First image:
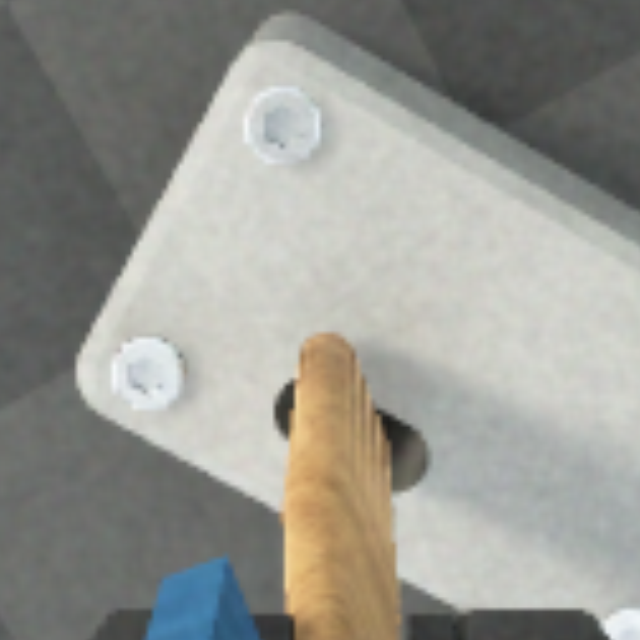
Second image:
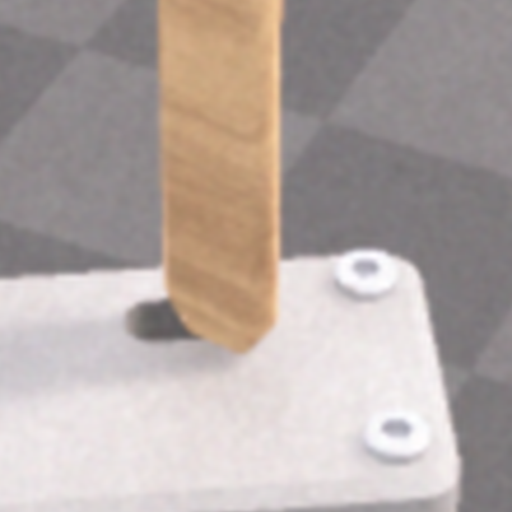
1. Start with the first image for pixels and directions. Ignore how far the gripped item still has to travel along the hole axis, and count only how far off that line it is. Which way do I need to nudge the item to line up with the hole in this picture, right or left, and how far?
Right, 0.6 mm

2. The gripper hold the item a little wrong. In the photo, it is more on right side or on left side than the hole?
Left side

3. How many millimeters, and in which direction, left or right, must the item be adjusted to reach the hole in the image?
0.6 mm, right

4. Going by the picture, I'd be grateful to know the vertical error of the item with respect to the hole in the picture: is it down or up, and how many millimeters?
Up, 3.4 mm

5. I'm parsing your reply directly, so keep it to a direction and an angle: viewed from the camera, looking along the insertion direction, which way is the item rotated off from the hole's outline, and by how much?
clockwise 40.5°

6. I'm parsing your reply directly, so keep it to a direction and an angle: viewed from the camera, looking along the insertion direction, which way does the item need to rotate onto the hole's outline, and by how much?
counterclockwise 40.5°
